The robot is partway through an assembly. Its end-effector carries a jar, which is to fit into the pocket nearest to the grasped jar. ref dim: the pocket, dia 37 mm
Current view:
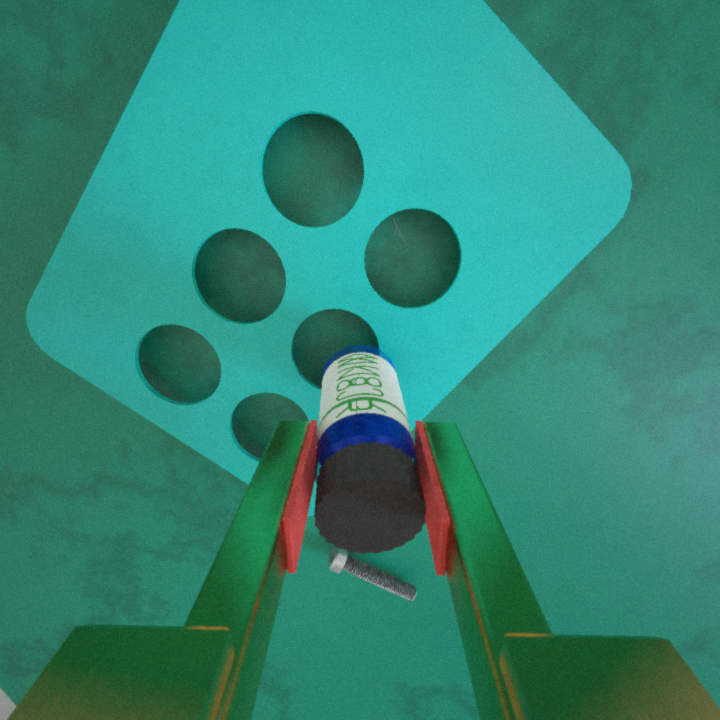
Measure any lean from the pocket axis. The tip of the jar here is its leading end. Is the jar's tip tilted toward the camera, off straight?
Yes.

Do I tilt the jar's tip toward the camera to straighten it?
No.

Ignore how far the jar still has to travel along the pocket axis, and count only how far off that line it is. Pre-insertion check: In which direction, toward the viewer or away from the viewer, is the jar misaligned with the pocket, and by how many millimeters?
Away from the viewer, 5.7 mm

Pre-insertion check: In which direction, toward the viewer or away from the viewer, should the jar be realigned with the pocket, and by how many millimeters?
Toward the viewer, 5.7 mm

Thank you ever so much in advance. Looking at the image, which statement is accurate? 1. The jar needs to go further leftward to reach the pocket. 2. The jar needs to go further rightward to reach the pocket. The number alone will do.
1

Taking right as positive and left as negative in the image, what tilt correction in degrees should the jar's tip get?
4.8°

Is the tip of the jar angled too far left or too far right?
Too far left
